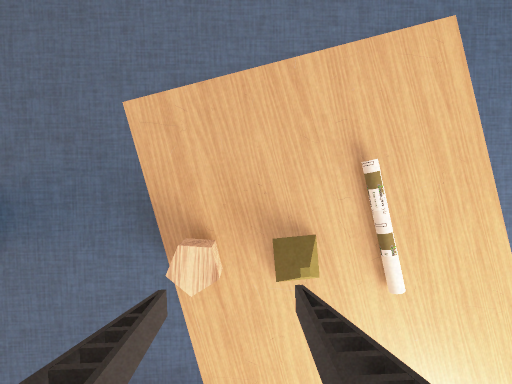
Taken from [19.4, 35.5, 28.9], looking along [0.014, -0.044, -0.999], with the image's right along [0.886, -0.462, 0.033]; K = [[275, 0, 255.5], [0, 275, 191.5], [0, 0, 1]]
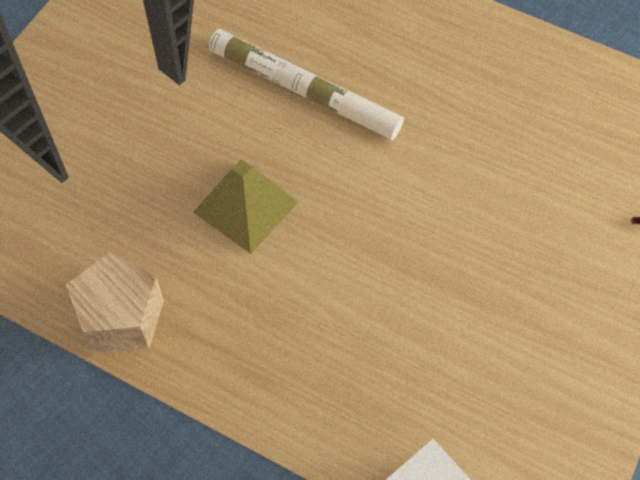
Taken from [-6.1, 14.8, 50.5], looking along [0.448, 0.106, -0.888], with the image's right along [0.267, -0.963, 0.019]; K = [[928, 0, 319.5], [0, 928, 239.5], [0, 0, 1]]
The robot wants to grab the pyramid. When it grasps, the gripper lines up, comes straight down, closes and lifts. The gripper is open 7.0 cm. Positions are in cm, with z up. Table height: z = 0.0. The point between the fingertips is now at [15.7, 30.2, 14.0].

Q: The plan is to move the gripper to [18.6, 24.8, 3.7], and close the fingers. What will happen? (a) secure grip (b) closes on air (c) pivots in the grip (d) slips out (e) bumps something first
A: b

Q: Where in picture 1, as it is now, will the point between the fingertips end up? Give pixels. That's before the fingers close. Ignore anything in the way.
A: [291, 288]

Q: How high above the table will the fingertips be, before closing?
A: 3.7 cm

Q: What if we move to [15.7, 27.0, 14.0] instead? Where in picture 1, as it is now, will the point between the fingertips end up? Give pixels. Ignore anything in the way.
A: [258, 350]

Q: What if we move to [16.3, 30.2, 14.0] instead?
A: [241, 295]
